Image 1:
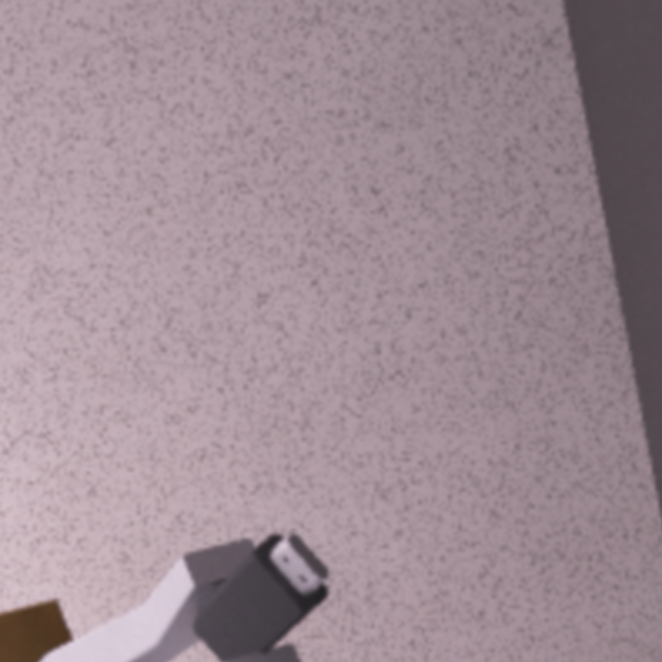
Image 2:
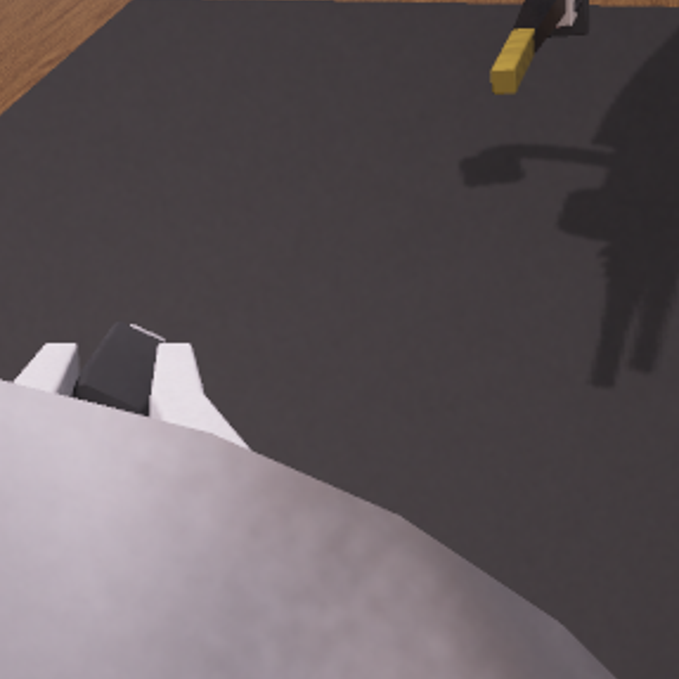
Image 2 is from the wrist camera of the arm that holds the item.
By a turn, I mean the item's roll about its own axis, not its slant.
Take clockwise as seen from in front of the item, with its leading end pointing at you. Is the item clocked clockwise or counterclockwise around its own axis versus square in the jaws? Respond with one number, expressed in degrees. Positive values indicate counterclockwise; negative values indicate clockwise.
+24
